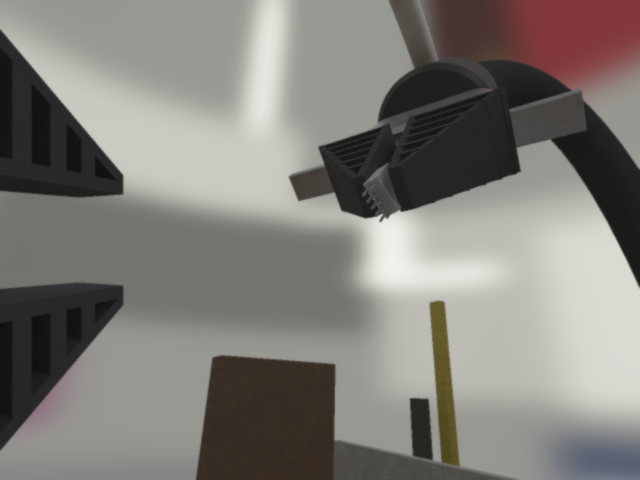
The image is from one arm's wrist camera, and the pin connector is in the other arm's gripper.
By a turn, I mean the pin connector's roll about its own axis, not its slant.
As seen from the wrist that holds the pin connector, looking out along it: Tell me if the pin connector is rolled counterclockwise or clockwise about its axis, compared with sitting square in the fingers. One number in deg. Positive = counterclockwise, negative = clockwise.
-16
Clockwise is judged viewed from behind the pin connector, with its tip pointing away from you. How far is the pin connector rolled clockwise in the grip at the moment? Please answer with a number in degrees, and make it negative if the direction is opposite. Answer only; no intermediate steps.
16
